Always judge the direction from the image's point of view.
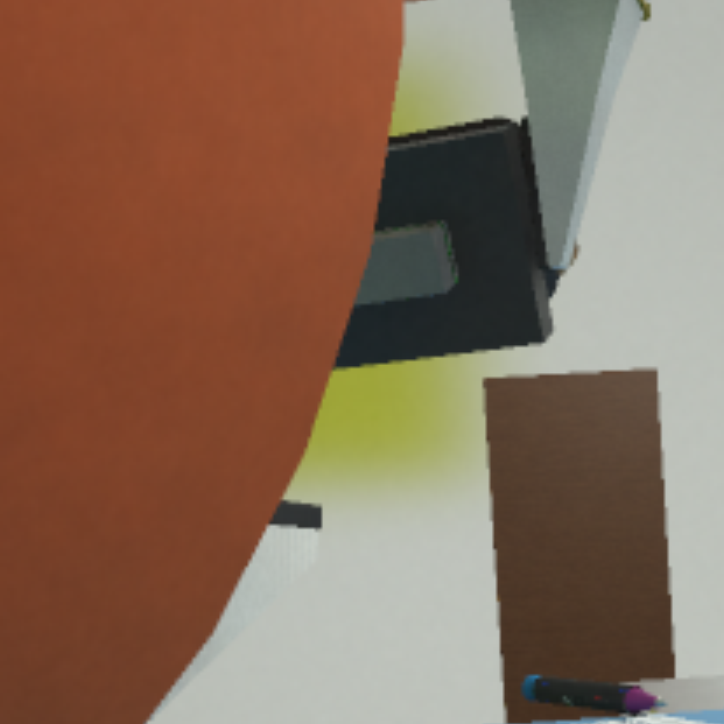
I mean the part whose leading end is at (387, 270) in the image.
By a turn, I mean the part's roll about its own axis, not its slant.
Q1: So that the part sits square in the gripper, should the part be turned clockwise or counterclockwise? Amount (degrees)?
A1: 0.0°
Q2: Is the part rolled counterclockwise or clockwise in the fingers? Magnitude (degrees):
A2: 0.0°
